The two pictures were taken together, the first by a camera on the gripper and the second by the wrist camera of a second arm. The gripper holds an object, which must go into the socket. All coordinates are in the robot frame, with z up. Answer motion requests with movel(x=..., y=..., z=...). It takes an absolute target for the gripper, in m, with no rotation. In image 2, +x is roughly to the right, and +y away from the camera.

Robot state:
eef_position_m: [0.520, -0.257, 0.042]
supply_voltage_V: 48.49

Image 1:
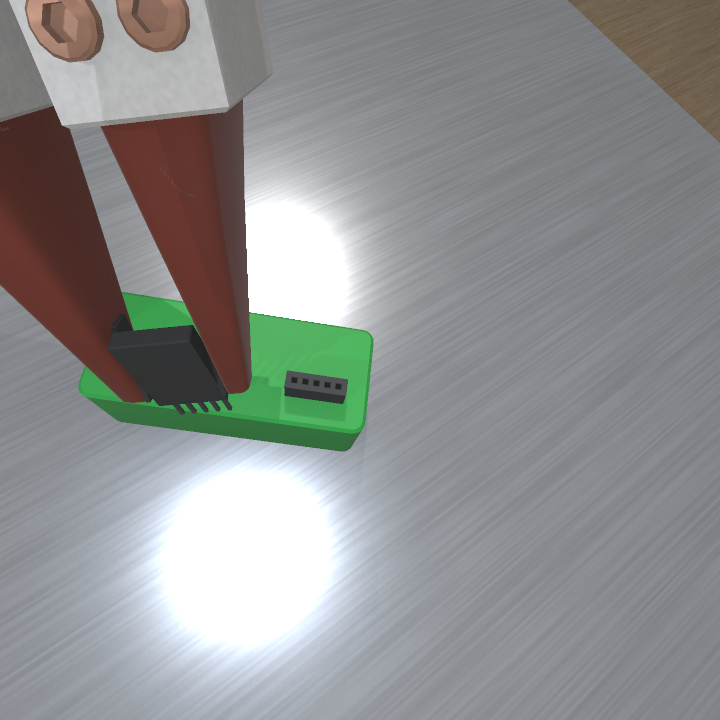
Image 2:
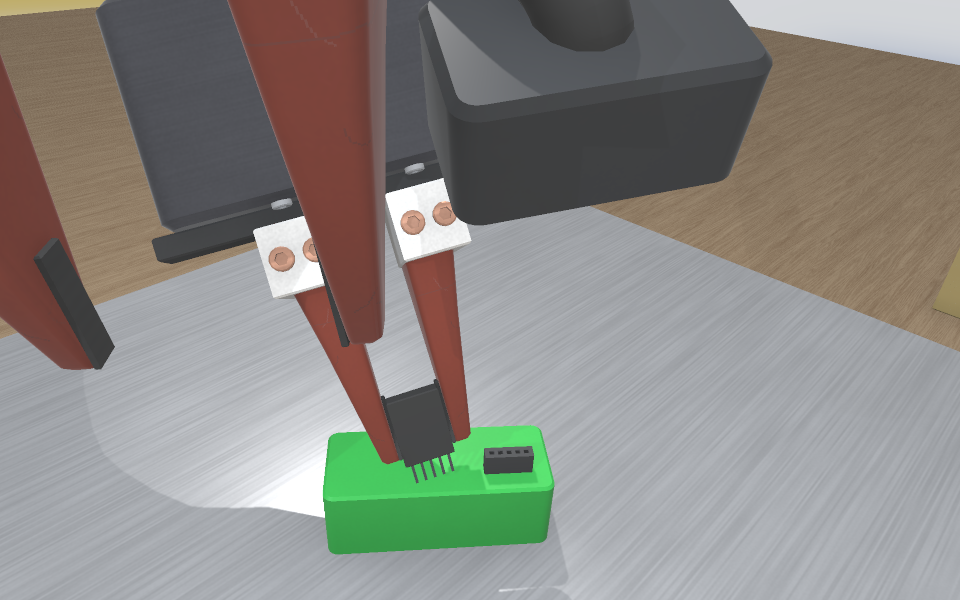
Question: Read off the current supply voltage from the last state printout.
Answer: 48.49 V
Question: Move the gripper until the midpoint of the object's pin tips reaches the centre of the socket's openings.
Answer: movel(x=0.540, y=-0.243, z=0.039)
